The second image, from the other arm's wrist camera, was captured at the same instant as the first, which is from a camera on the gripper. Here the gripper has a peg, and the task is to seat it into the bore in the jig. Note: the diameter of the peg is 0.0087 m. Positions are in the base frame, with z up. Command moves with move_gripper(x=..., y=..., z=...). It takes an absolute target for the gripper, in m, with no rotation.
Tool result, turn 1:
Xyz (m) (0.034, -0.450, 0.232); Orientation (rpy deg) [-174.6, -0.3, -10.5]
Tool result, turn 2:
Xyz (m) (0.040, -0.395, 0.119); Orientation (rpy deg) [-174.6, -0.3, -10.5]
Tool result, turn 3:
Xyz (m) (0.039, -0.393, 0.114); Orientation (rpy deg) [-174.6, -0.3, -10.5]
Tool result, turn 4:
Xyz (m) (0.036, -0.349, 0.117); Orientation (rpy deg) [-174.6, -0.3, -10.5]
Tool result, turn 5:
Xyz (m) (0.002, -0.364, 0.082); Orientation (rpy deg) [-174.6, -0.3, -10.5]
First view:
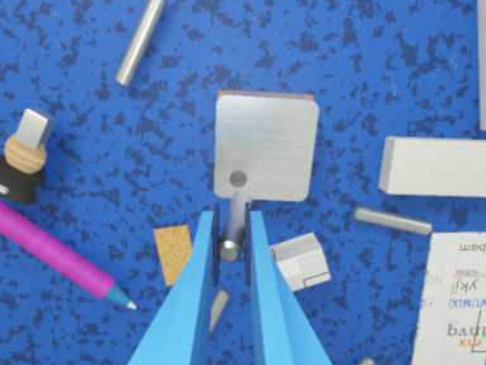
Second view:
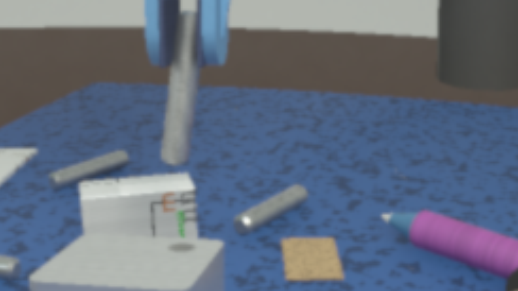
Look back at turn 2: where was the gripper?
(0.040, -0.395, 0.119)
